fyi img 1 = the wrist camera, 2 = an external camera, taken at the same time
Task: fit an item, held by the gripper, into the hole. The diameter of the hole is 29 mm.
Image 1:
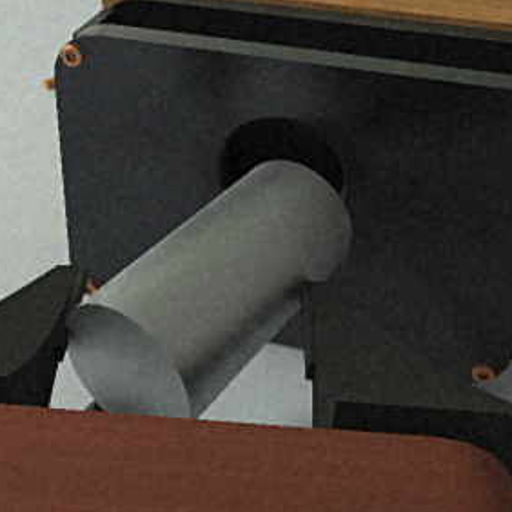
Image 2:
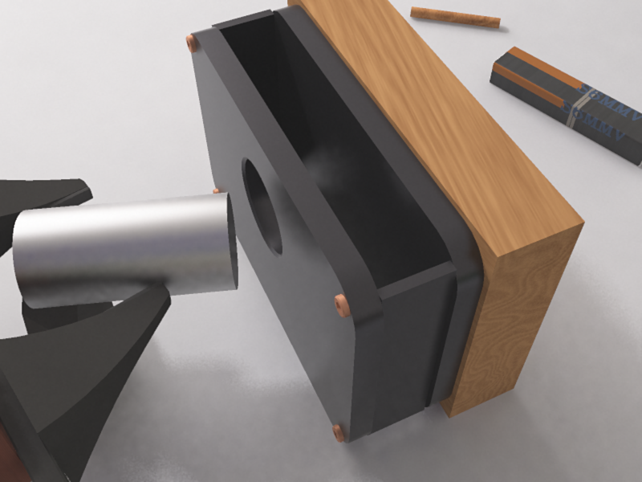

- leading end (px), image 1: [294, 217]
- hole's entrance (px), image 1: [279, 177]
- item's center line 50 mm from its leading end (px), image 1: [146, 353]
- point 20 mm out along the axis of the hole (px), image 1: [260, 225]
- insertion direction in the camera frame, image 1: [0.29, -0.49, 0.82]
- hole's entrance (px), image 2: [261, 208]
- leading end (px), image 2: [232, 241]
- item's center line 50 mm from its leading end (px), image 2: [53, 257]
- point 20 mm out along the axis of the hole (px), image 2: [195, 231]
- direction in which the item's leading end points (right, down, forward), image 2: [0.99, -0.09, 0.04]
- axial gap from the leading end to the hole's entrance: 0.0112 m
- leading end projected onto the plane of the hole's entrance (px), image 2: [269, 228]
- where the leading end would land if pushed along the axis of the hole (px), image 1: [303, 191]
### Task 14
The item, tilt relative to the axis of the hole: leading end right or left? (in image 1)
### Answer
right
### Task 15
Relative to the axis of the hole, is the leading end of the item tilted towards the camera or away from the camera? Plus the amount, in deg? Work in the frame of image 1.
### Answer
towards, 6 degrees
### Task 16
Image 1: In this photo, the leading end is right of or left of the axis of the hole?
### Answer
right
